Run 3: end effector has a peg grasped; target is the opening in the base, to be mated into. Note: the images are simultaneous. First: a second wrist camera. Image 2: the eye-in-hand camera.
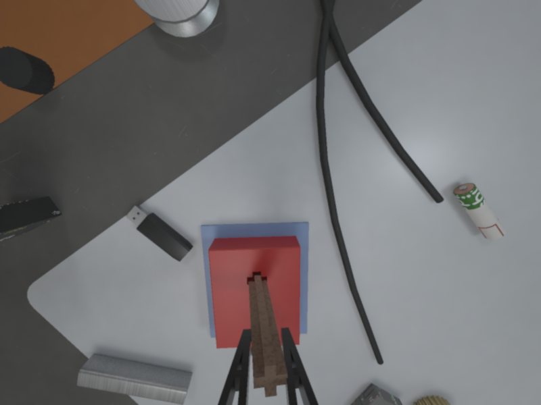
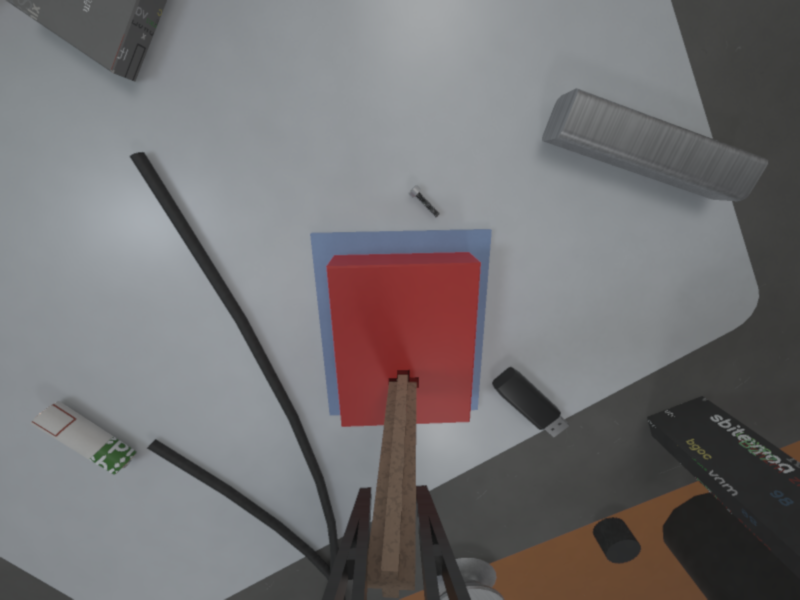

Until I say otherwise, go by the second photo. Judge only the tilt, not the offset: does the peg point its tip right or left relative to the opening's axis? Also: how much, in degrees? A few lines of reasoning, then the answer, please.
Tip at (402, 386)
50 mm back along its center line: (396, 484)
If it were straight, that would be at (409, 474)
The difference has a component of 14.0 px left
At about 2.99 px/mm, that's 14.0 / 2.99 = 4.7 mm
Its tail end leans asin(4.7 / 50) = 5° that way, so its tip points right
So: right, 5 degrees

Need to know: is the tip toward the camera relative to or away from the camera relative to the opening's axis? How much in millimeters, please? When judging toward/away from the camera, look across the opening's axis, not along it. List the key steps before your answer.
The second photo: tip at (402, 386), opening at (403, 383)
The first photo: tip at (257, 284), opening at (256, 280)
Let g be the gap along the axis, d the offset away from the second photo's camera, and s the offset to the right in the second photo
s ≈ -0.5 mm
In the second photo it looks 1.3 mm out along the axis: 0.56 g + 0.83 d = 1.3
In the first photo it looks 2.2 mm out along the axis: 0.52 g - 0.85 d + 0.11 s = 2.2
Solving: g = 3.3 mm, d = -0.6 mm
So: toward, 0.6 mm

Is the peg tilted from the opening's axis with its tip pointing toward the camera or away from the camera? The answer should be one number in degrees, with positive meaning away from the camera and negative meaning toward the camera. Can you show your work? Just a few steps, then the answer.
Tip at (402, 386)
50 mm back along its center line: (396, 484)
If it were straight, that would be at (409, 474)
The difference has a component of 10.4 px away from the camera
At about 2.26 px/mm, that's 10.4 / 2.26 = 4.6 mm
Its tail end leans asin(4.6 / 50) = 5° that way, so its tip points toward the camera
So: -5
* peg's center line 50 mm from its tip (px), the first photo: (263, 331)
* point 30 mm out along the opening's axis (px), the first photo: (255, 308)
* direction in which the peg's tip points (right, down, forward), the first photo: [-0.12, -0.11, 0.99]
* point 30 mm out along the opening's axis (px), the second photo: (407, 426)
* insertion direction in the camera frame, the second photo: [-0.04, -0.34, 0.94]
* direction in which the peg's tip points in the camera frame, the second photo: [0.05, -0.43, 0.90]
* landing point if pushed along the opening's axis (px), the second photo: (402, 382)
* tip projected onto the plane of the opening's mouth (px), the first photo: (257, 281)

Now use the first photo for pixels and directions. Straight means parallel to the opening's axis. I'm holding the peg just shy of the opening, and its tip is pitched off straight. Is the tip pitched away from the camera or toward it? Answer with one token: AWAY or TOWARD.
AWAY

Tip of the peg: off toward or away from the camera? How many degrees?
Away, 6°
